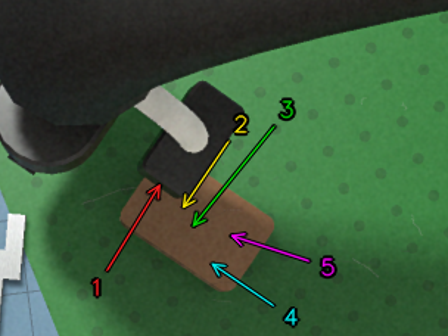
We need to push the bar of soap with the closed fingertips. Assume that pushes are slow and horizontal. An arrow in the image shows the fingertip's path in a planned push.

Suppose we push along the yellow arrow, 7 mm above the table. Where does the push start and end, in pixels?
From (228, 141) to (183, 207)

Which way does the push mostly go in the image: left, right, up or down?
down

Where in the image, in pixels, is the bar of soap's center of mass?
(195, 222)

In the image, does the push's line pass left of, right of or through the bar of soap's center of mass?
Left of it

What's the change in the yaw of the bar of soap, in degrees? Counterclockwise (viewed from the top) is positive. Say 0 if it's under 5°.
20
